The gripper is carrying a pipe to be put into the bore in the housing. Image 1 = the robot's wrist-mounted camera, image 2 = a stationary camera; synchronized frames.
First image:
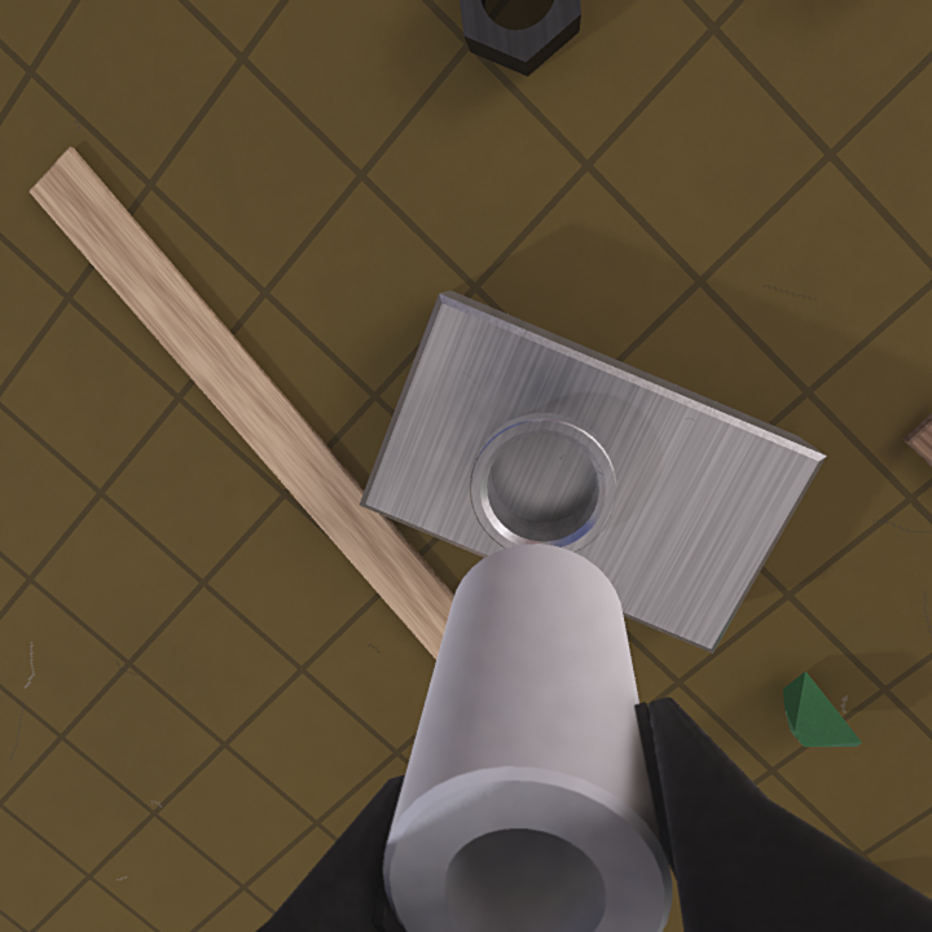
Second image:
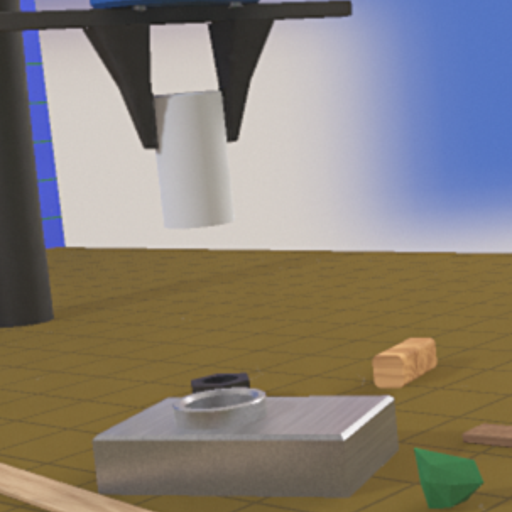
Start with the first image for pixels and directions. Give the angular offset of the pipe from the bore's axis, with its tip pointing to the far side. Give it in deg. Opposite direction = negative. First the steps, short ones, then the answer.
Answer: Tip at [535, 623]
30 mm back along its center line: [530, 761]
If it were straight, that would be at [530, 753]
The difference has a component of 8.6 px to the far side
At about 7.9 px/mm, that's 8.6 / 7.9 = 1.1 mm
Its tail end leans asin(1.1 / 30) = 2° that way, so its tip points to the near side
Final answer: -2
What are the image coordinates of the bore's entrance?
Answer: [542, 491]
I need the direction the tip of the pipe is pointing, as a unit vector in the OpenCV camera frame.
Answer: [0.11, -0.30, 0.95]
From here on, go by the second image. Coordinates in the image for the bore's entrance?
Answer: [219, 398]
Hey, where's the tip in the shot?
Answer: [199, 223]
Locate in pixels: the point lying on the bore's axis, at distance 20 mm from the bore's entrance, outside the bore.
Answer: [213, 346]
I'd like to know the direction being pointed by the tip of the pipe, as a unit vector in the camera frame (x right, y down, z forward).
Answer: [0.07, 0.98, 0.19]
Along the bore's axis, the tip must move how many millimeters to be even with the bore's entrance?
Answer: 65.5 mm
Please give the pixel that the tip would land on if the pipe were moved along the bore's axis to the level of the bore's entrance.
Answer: [218, 398]
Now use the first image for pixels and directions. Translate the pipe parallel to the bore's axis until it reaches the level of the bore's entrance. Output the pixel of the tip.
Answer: [541, 491]
